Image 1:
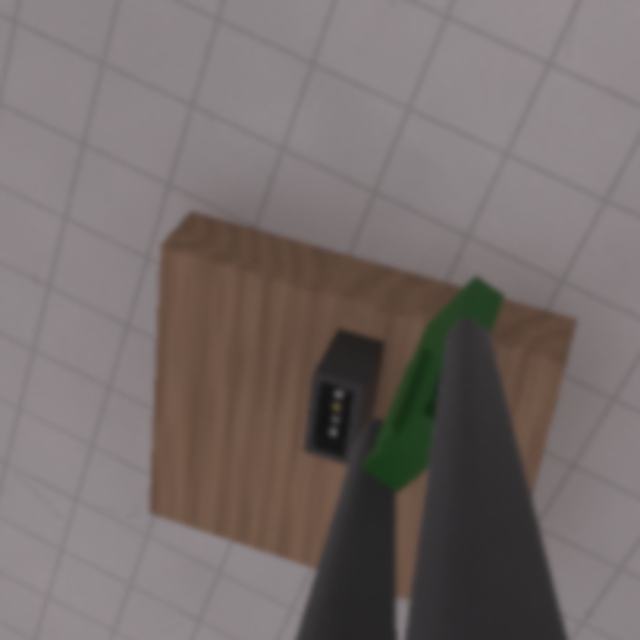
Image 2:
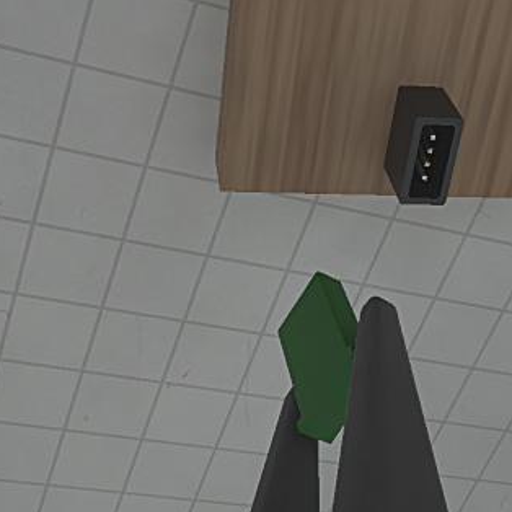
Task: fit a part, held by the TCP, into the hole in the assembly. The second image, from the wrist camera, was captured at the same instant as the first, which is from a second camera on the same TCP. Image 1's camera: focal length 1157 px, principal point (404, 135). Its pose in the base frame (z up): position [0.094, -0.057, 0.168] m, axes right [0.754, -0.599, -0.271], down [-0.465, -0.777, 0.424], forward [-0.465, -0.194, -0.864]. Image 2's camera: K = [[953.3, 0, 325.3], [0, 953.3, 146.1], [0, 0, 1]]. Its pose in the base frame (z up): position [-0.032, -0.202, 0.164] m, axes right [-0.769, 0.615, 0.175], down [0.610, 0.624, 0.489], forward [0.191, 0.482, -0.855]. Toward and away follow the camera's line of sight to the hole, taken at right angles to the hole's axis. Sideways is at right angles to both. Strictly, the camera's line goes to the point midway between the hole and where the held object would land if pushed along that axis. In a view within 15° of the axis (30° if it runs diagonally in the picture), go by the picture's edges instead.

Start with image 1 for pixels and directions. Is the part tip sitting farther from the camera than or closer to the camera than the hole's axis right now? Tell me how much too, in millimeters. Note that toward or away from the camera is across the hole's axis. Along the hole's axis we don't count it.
30 mm closer
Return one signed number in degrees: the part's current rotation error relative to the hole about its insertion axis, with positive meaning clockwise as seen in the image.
26
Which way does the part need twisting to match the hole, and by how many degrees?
Counterclockwise, 26°
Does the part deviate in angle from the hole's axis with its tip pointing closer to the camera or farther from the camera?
closer
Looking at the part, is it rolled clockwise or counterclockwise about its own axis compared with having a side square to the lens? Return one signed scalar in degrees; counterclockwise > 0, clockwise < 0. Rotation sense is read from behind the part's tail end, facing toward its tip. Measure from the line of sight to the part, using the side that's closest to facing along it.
-18
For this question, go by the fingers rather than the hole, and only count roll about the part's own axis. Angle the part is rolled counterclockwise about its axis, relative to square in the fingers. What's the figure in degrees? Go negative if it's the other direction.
0
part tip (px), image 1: (465, 309)
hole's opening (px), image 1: (332, 419)
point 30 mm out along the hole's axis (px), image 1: (255, 569)
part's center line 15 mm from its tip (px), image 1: (434, 389)
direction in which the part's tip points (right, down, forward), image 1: [0.29, -0.54, 0.79]
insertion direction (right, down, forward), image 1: [0.27, -0.42, 0.86]
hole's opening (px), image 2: (431, 162)
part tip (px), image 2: (308, 306)
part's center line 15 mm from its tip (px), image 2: (326, 356)
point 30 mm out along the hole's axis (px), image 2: (492, 277)
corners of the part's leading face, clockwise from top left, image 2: (316, 269), (341, 281), (301, 342), (276, 331)
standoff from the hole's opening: 2 mm
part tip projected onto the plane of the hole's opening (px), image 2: (307, 300)
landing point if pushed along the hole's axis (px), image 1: (467, 302)
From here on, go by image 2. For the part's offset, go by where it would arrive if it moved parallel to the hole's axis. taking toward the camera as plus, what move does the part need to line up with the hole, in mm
+17 mm
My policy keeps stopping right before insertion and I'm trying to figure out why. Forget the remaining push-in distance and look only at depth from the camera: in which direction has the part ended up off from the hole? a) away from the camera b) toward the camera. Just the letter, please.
a
